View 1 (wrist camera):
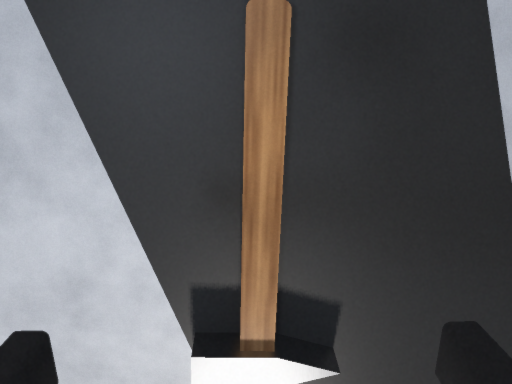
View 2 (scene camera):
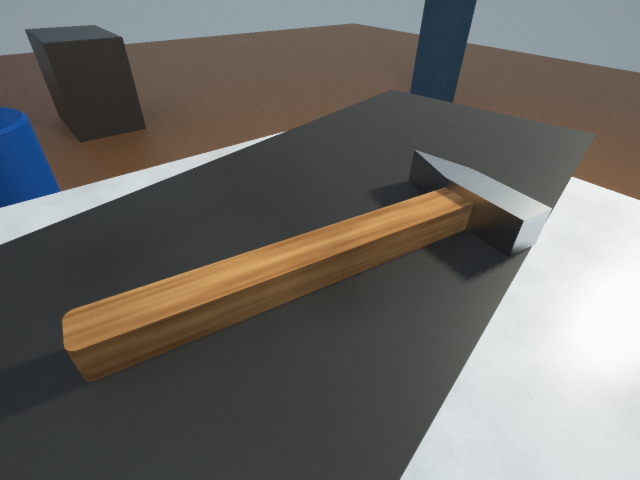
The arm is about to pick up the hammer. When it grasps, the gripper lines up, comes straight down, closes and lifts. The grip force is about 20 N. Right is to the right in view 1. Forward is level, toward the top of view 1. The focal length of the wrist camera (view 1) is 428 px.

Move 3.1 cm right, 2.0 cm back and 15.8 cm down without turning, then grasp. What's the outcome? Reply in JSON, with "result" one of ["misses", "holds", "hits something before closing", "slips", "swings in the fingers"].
{"result": "swings in the fingers"}

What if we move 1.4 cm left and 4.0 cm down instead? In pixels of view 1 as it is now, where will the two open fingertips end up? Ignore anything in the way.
[61, 278] and [351, 273]

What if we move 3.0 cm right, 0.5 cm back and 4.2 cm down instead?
[191, 286] and [469, 280]

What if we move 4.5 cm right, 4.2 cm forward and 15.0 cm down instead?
[234, 107] and [413, 105]
